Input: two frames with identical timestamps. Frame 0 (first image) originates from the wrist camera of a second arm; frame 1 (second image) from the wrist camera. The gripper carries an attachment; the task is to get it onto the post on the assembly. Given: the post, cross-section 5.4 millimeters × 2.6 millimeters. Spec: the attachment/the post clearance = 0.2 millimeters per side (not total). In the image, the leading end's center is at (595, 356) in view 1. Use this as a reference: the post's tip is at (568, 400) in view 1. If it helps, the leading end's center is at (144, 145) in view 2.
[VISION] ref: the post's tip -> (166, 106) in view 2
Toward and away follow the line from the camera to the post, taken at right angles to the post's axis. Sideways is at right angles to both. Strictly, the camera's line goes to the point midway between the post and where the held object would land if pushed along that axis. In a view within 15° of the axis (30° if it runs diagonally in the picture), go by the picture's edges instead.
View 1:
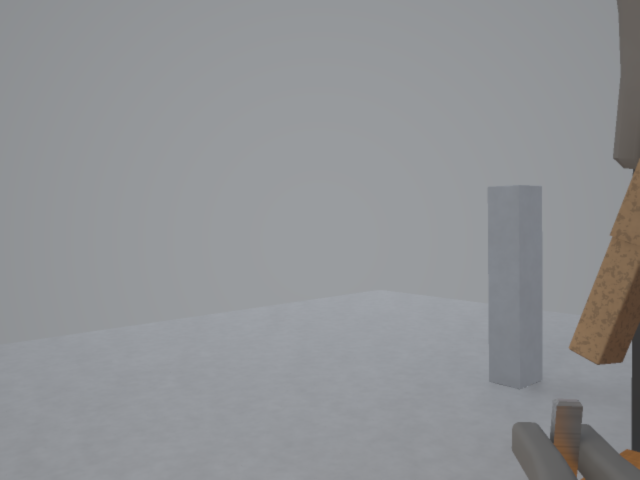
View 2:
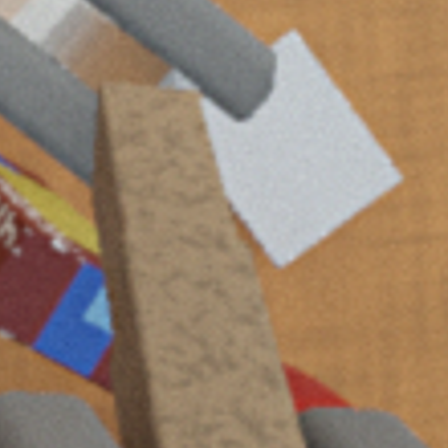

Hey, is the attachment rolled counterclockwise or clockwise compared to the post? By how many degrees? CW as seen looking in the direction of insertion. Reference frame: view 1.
counterclockwise, 38°
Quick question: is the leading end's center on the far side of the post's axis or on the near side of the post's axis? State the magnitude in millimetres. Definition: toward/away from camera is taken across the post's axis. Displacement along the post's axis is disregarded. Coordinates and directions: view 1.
near side, 2.2 mm
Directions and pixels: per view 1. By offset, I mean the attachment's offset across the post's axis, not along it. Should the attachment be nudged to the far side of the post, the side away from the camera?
Yes
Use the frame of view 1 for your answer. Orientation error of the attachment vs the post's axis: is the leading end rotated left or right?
left
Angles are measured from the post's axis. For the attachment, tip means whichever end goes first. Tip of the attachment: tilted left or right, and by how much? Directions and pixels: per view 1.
Left by 15°
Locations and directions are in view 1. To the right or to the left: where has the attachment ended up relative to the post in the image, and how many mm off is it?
To the right, 4.3 mm
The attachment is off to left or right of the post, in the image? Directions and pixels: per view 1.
Right
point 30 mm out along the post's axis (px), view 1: (579, 263)
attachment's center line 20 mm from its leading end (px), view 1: (632, 264)
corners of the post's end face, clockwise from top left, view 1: (557, 398), (576, 399), (579, 402), (559, 401)
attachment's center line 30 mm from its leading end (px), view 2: (188, 360)
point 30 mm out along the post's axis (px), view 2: (302, 215)
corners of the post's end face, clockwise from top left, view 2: (176, 81), (190, 92), (155, 132), (141, 121)
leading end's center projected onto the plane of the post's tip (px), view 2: (101, 107)
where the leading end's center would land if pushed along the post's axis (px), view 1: (590, 409)
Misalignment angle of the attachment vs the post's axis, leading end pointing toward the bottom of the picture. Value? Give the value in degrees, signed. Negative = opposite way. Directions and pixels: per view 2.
-12
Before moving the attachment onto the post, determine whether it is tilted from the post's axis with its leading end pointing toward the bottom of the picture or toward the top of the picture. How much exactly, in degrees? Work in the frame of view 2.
up, 12°
